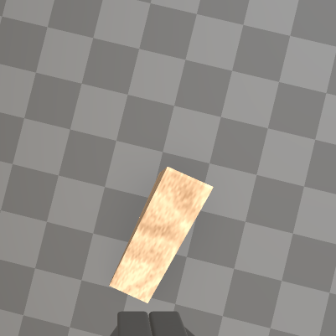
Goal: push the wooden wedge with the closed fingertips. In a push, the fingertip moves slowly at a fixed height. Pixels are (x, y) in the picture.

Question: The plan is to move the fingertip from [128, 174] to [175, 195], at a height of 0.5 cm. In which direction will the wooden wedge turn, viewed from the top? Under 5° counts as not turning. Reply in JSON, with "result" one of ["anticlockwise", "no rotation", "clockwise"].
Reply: {"result": "clockwise"}
